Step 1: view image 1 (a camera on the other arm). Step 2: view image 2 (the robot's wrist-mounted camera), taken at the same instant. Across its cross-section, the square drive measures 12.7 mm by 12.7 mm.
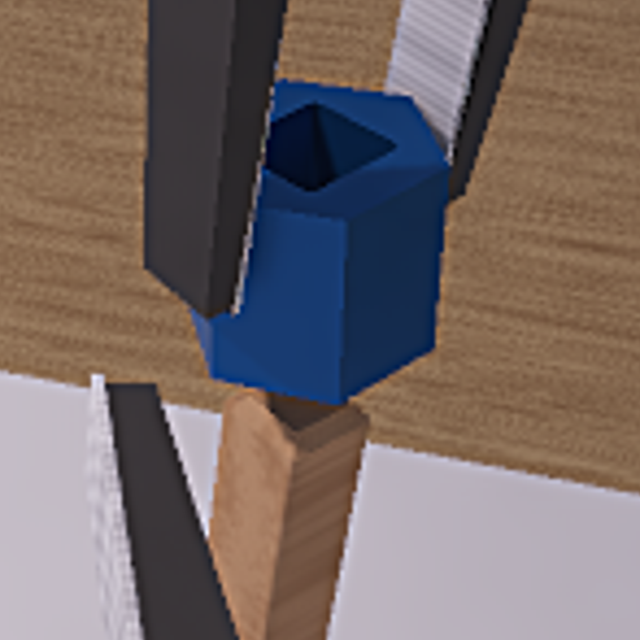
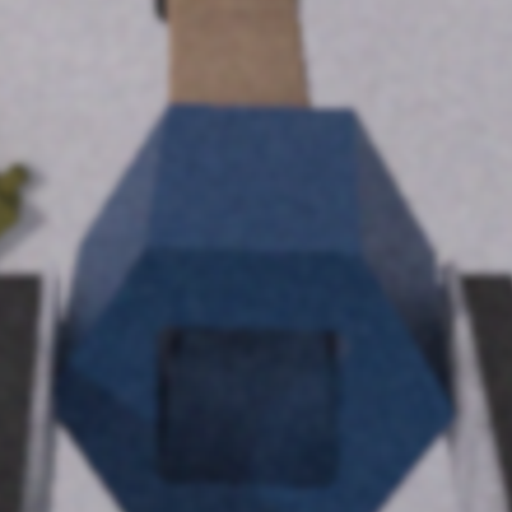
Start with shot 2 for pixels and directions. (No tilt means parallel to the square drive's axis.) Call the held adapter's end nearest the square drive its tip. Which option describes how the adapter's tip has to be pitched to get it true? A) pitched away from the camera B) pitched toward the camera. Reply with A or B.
B
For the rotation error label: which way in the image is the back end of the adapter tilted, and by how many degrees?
Left, 3°
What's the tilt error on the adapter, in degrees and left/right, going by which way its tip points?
3° right
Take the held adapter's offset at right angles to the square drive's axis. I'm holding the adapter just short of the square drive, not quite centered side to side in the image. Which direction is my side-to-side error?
Rightward.
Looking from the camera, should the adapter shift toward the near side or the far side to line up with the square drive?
Far side
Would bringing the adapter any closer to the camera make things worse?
Yes
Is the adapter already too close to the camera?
Yes
